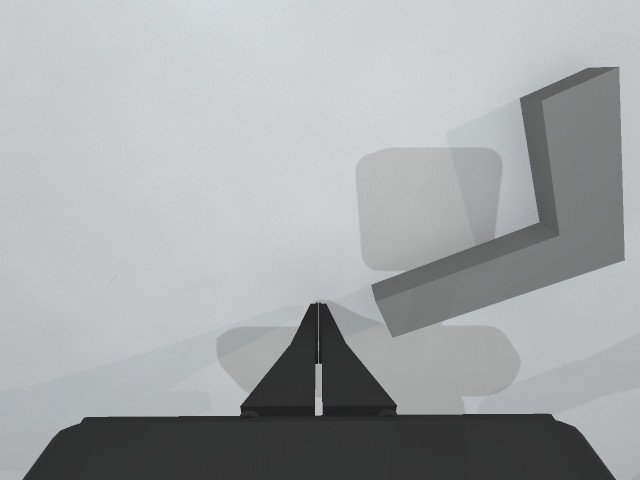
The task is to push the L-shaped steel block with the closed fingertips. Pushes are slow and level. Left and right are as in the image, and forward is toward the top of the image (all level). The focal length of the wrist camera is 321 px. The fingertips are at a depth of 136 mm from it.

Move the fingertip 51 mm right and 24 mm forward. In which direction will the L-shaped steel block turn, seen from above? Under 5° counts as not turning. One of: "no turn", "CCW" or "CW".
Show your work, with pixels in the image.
The push goes from (318, 307) to (449, 258).
In the image, it goes mostly right.
The center of mass is at (514, 237).
The push's line passes through the center of mass.
Pushing right, through the center of mass, slides it with almost no turn.
Answer: no turn
